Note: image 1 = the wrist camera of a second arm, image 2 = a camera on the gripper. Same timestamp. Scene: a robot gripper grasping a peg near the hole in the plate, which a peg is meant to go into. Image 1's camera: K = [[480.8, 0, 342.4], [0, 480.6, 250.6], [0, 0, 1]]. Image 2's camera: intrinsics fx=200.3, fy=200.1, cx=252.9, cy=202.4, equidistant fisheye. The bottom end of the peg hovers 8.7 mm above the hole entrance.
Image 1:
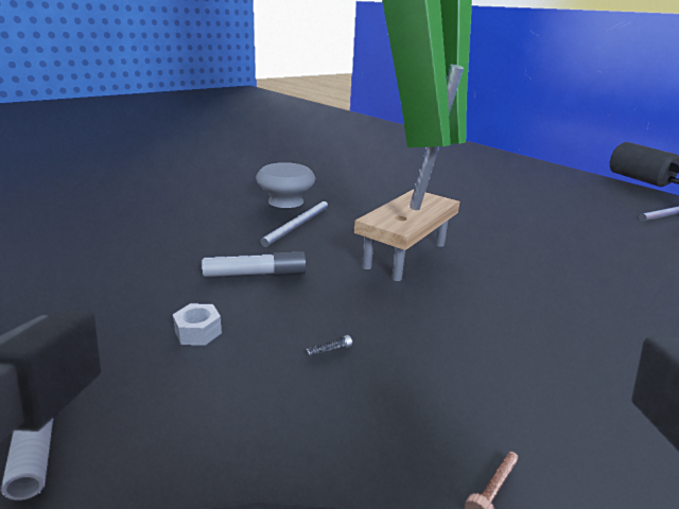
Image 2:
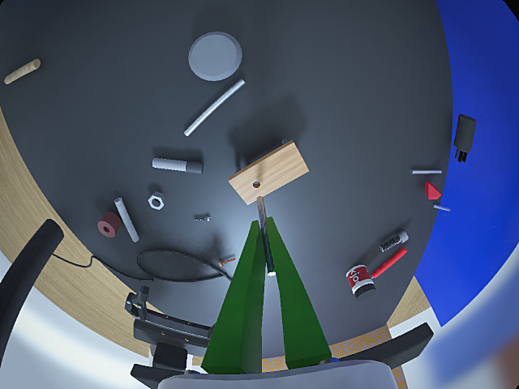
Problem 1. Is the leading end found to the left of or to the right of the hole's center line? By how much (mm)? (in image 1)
6.1 mm right
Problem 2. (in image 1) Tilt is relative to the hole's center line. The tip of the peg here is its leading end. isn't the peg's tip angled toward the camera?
no
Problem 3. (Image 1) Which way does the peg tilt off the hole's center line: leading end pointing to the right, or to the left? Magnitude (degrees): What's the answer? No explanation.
8.3° left
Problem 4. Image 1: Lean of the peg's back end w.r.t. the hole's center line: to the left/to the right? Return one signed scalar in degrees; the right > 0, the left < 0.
8.3
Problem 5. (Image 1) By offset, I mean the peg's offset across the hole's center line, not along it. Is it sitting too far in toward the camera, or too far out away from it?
Too far in toward the camera
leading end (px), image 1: (414, 207)
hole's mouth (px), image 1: (400, 218)
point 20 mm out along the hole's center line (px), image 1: (405, 180)
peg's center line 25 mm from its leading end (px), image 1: (428, 160)
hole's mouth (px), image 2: (256, 184)
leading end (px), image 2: (259, 198)
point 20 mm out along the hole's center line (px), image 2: (257, 198)
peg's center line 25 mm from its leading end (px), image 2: (263, 222)
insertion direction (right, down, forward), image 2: [-0.04, -0.57, 0.82]
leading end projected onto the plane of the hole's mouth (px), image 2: (259, 192)
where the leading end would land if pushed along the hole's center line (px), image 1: (412, 224)
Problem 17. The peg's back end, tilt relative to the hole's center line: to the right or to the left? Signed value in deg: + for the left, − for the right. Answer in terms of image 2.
-1.8
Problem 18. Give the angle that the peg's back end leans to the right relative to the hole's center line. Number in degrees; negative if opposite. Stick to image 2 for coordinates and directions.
1.8
